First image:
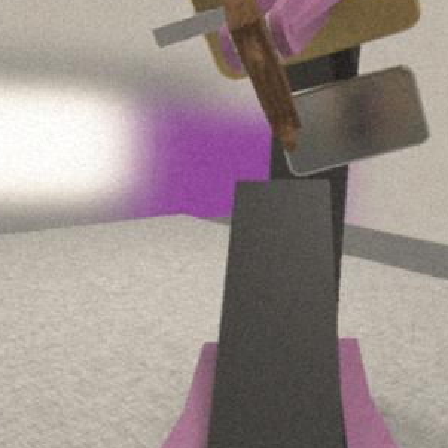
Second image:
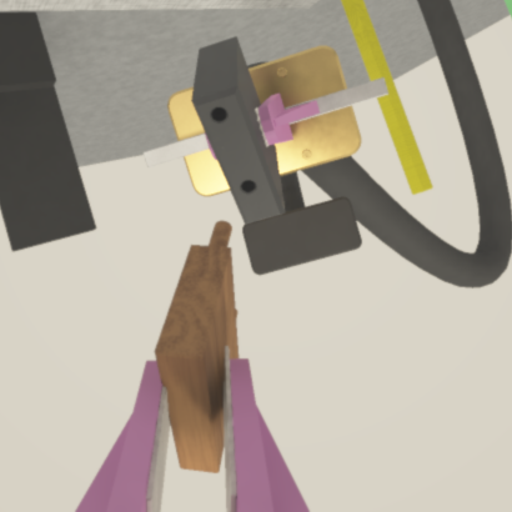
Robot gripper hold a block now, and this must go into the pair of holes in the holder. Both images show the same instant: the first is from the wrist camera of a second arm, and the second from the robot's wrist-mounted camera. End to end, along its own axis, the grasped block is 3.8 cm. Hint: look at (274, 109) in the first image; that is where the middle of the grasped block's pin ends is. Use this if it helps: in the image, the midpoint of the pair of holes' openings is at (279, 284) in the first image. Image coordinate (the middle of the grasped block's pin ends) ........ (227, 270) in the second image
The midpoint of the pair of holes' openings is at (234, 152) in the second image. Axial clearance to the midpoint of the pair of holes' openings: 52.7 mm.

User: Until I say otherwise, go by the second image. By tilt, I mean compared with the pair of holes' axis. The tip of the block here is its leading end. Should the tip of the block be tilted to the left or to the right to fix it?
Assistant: The tip should be tilted to the left.
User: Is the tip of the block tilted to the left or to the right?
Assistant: The tip is tilted to the right.
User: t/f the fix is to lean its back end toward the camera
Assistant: true
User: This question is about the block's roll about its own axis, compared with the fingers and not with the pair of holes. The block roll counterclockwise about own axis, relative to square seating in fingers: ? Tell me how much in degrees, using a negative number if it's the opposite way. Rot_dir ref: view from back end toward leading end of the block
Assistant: 5.2
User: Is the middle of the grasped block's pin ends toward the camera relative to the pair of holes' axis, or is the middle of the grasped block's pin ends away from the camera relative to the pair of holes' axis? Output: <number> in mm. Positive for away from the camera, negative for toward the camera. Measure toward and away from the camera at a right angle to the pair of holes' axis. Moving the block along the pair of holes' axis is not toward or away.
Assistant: 1.8
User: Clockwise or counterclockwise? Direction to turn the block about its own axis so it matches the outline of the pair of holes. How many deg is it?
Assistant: Counterclockwise, 16.9°
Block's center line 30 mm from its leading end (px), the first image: (258, 46)
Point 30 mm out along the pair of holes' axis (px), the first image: (282, 175)
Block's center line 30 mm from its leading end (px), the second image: (199, 382)
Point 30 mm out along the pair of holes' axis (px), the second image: (234, 208)
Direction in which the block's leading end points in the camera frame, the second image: [0.13, -0.58, 0.80]
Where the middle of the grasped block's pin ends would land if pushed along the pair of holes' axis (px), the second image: (228, 157)
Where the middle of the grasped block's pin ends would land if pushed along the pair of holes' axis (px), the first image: (266, 281)
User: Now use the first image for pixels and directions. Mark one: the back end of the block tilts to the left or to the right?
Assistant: left
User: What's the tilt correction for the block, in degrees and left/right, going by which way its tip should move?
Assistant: 10.6° left
